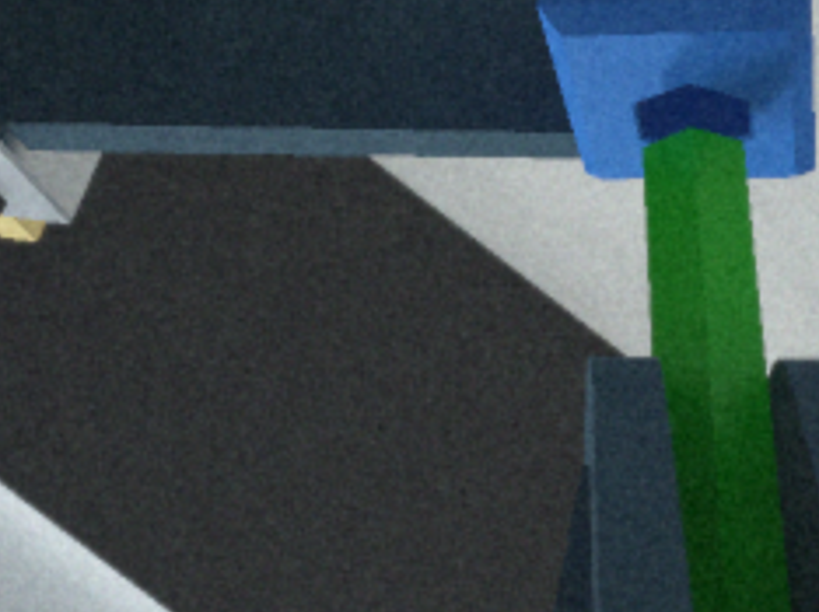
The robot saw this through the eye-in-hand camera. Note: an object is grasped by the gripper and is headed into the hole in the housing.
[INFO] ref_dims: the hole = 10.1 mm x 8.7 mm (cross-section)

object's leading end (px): (693, 156)
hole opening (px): (694, 121)
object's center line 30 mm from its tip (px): (721, 537)
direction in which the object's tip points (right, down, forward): [0.01, -0.79, 0.61]
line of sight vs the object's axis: 56°
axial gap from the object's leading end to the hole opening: 3 mm
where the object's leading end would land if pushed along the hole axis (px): (694, 121)

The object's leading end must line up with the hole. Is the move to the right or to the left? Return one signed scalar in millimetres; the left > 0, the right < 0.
0

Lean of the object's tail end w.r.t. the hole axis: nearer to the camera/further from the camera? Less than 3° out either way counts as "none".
nearer

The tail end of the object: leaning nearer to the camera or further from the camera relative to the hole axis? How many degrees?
nearer, 4°

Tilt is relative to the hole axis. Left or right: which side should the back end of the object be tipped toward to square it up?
Left

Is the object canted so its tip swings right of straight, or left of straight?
Left
